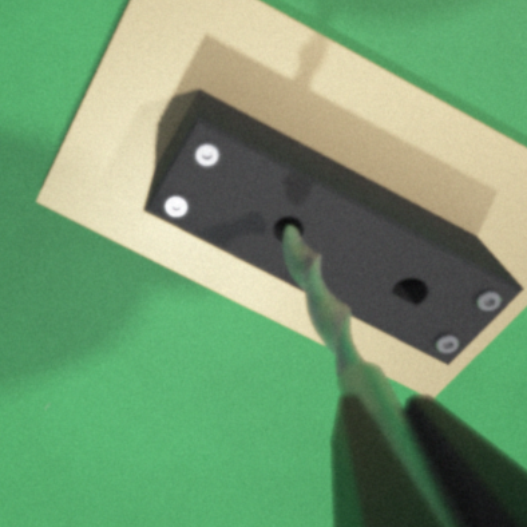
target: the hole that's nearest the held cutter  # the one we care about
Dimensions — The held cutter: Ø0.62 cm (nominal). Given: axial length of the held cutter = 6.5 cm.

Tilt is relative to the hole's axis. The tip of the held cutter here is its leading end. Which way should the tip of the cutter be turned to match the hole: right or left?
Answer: Right
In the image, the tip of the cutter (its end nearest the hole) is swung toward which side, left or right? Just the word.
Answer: left
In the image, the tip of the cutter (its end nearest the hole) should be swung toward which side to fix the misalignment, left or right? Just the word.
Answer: right
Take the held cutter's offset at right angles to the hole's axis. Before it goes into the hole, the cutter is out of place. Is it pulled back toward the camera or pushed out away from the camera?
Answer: Pulled back
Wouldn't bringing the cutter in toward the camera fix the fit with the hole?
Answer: No
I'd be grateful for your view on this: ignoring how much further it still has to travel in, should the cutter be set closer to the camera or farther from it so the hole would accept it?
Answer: farther
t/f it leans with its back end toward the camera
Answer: false
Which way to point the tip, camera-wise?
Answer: Away from the camera.
